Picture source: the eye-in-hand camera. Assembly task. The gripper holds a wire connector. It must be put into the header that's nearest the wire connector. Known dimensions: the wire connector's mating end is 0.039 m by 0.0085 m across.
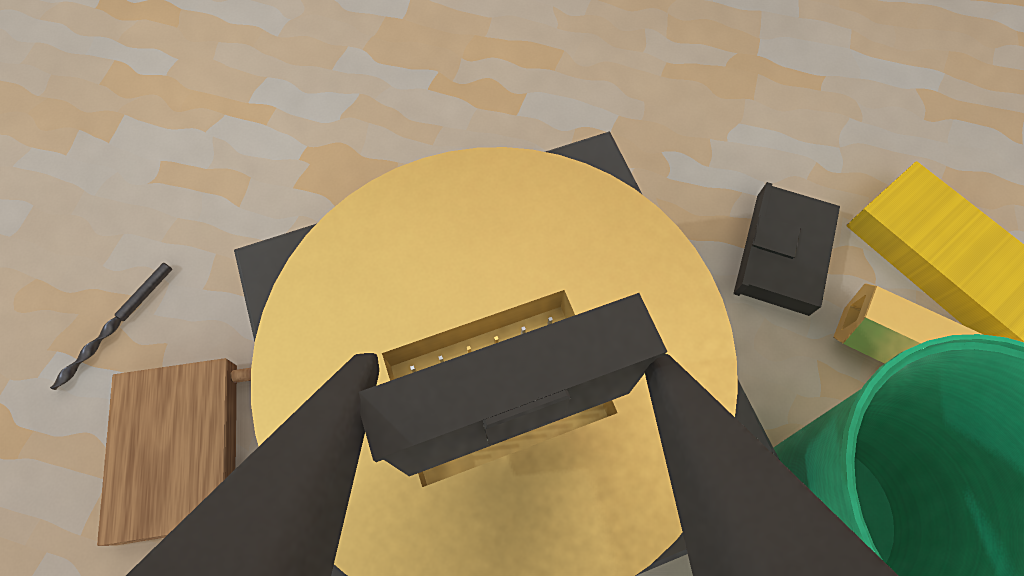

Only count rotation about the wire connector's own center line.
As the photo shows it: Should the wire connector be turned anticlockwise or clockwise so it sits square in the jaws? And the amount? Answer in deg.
20° clockwise
